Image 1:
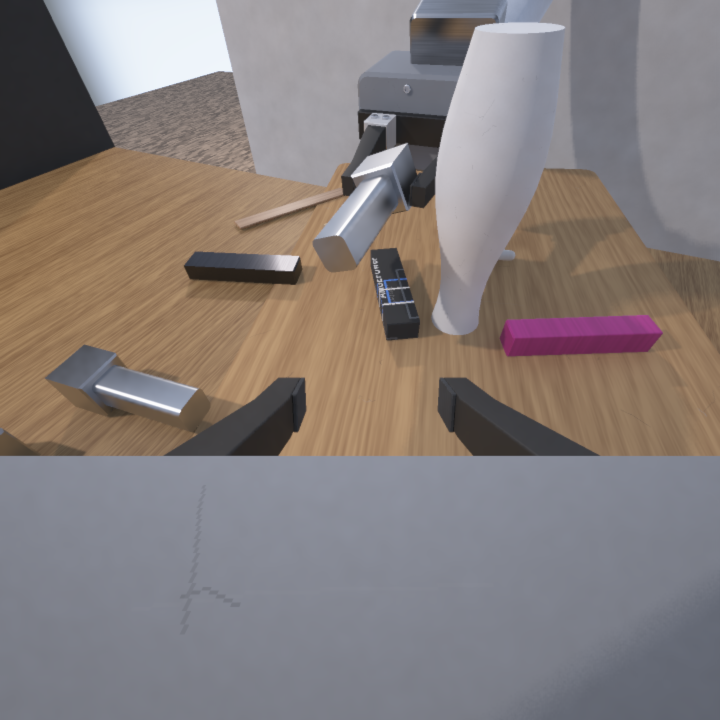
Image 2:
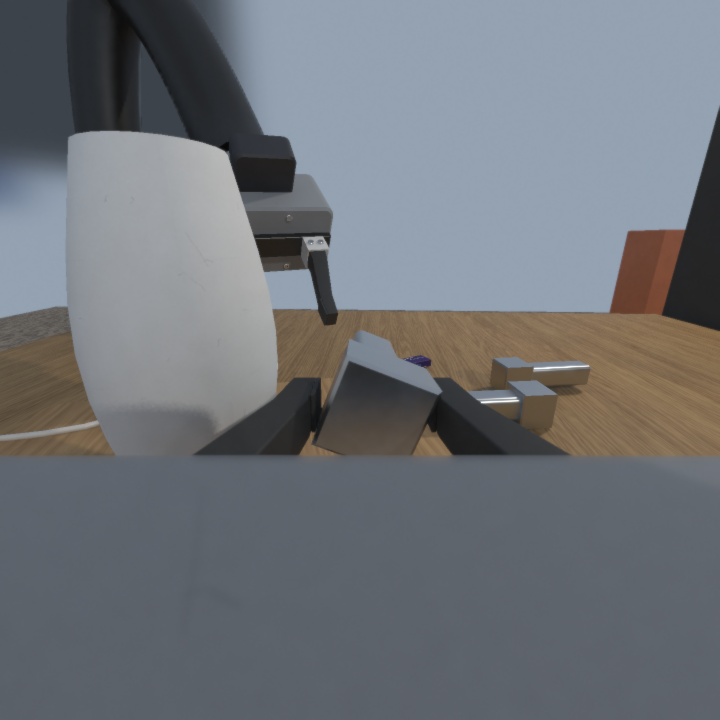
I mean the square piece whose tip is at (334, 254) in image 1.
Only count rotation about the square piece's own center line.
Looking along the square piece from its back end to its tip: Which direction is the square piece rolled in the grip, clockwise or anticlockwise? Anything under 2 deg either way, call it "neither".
Clockwise
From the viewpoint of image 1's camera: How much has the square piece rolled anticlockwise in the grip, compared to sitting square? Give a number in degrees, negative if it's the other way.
22
